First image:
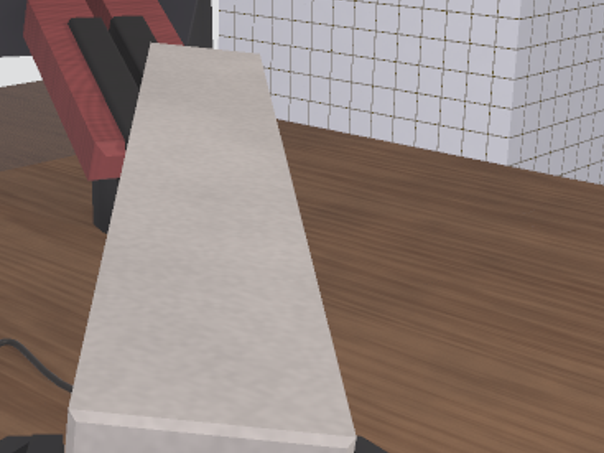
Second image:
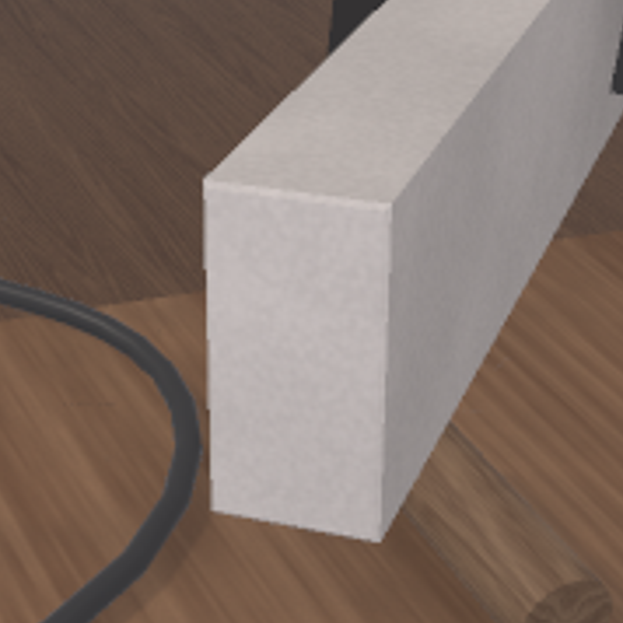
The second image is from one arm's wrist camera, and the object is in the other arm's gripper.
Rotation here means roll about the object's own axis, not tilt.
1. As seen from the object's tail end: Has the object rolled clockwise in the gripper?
Yes
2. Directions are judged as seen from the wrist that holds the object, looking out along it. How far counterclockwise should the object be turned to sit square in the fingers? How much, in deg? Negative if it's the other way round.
6
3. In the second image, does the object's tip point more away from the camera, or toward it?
Toward
